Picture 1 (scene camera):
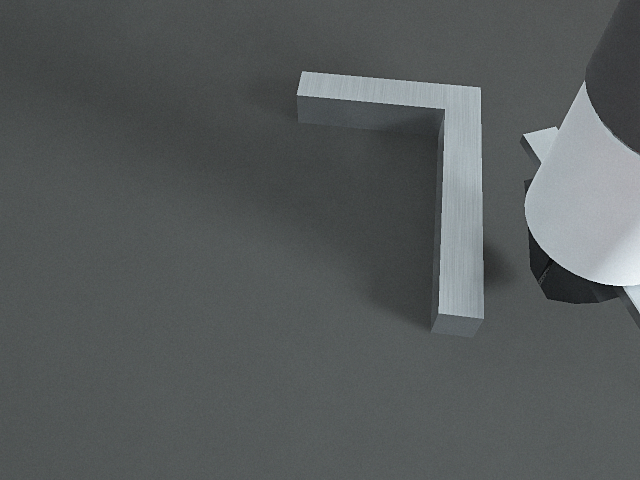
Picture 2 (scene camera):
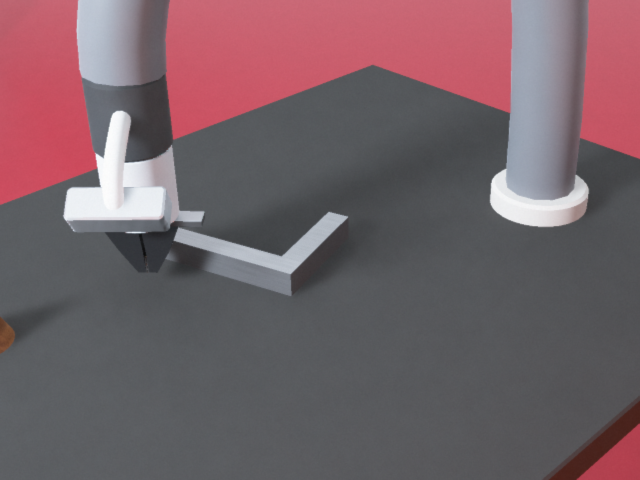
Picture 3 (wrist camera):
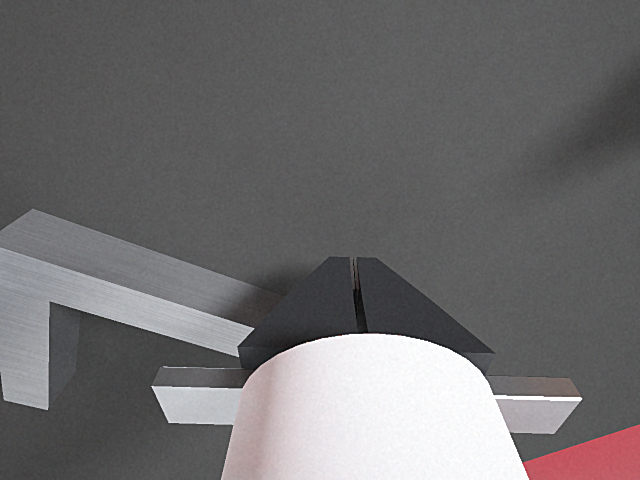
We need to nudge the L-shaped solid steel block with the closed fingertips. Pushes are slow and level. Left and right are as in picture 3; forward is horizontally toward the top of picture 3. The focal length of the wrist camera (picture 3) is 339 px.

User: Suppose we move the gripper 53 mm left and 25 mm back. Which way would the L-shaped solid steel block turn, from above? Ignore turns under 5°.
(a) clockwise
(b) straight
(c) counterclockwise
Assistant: a

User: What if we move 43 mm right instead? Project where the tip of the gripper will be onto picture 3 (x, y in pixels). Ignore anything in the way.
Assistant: (470, 276)

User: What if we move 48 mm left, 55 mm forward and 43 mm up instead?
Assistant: (96, 188)

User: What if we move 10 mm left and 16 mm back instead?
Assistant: (324, 306)

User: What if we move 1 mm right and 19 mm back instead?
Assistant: (351, 310)
